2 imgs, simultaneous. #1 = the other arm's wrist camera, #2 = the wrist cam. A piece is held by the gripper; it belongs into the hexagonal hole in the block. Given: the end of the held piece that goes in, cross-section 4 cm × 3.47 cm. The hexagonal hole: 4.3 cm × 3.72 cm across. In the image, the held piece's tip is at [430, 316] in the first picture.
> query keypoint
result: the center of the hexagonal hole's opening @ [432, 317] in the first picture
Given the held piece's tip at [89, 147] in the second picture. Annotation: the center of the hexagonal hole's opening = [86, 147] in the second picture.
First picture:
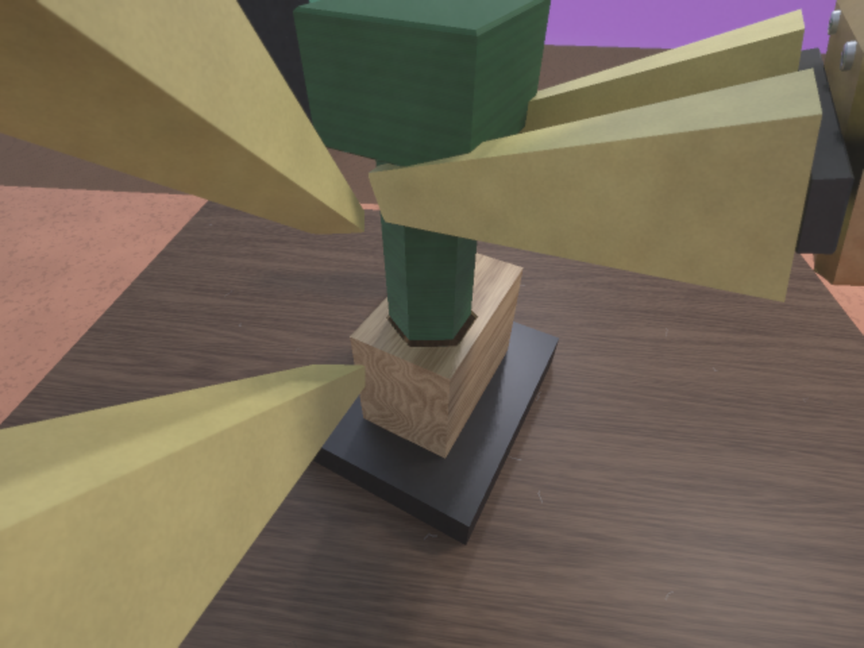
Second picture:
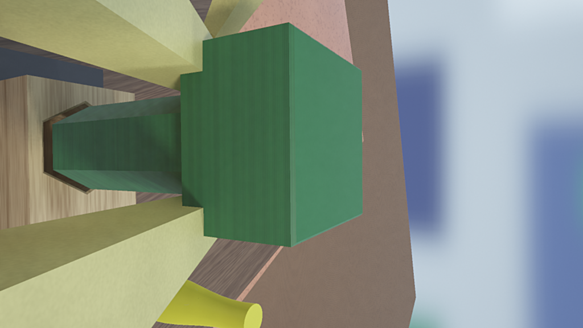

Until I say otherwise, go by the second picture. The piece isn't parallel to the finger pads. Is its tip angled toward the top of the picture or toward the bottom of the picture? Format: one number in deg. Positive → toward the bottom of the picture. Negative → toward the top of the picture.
1
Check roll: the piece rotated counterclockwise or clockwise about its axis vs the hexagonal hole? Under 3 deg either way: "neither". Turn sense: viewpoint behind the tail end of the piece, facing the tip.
neither
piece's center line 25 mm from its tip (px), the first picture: [430, 275]
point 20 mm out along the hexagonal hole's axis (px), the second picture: [112, 147]
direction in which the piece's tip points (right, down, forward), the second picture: [-0.88, 0.00, 0.48]
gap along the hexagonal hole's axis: 0.3 mm
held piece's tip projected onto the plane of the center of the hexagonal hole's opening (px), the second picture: [88, 147]
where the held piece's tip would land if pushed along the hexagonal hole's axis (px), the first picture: [430, 316]
